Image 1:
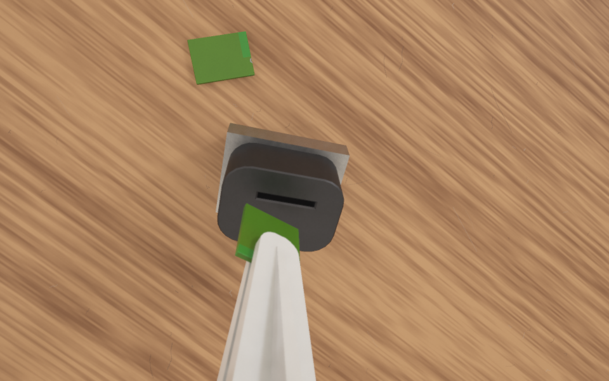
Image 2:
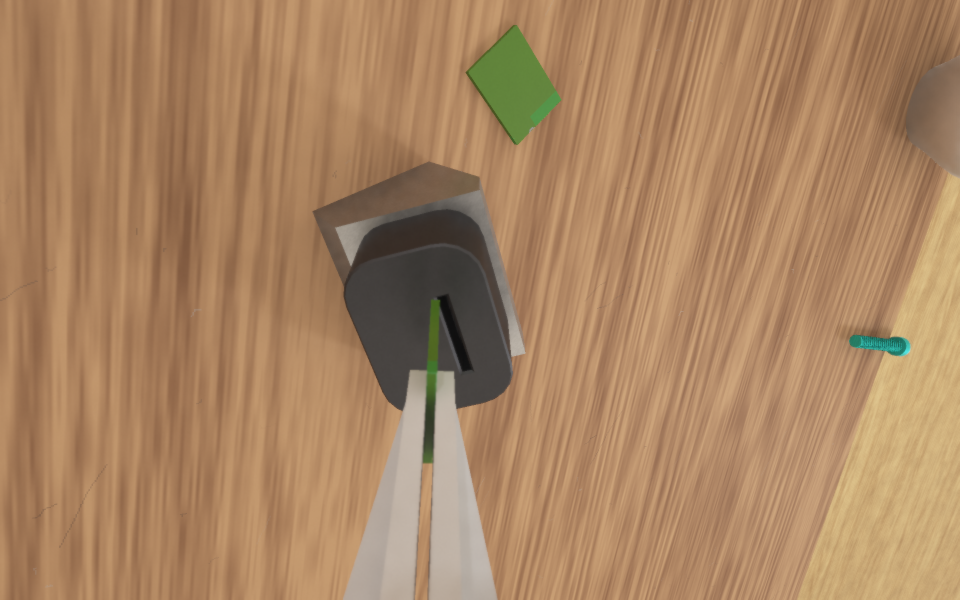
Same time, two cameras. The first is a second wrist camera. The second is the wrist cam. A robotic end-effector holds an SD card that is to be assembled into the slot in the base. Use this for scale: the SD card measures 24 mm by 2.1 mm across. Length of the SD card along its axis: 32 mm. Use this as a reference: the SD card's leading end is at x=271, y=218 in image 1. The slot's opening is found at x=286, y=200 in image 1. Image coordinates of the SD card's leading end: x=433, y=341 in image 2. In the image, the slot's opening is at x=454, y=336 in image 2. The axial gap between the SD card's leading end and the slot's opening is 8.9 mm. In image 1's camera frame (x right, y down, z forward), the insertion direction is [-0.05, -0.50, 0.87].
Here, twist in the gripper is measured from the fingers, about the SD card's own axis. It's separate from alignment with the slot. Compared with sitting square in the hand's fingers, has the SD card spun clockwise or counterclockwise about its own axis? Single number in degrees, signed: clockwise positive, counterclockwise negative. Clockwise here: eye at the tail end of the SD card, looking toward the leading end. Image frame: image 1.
0

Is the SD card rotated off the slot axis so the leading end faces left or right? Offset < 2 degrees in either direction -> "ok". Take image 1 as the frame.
ok

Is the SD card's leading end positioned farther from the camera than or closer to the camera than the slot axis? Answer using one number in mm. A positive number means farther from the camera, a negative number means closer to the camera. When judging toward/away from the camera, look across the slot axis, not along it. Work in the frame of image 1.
3

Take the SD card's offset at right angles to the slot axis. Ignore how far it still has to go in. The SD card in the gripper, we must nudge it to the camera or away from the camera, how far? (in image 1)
To the camera, 3 mm.

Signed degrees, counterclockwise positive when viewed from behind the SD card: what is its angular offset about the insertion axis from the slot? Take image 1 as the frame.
-19

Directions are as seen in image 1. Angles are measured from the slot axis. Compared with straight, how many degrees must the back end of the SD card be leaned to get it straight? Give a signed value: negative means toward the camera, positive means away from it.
+2°

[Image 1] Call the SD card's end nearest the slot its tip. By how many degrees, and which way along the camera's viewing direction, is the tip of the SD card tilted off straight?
2° away from the camera
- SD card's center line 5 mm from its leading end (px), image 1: x=271, y=224
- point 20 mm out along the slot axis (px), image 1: x=286, y=228
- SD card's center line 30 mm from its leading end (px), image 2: x=430, y=414
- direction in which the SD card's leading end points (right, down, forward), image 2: [-0.04, -0.46, 0.89]
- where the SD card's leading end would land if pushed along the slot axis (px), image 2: x=435, y=323
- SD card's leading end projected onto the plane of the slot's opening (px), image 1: x=272, y=206
